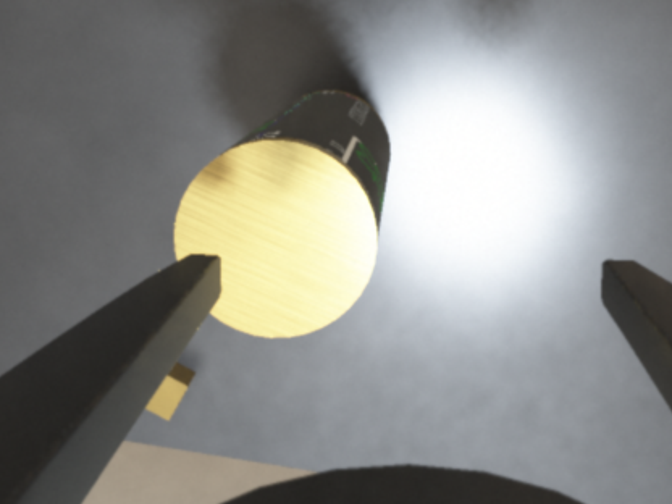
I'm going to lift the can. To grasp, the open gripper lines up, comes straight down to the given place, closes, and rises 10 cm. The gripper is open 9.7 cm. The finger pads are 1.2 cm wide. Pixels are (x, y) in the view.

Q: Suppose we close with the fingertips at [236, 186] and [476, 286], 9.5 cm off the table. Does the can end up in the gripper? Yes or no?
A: No
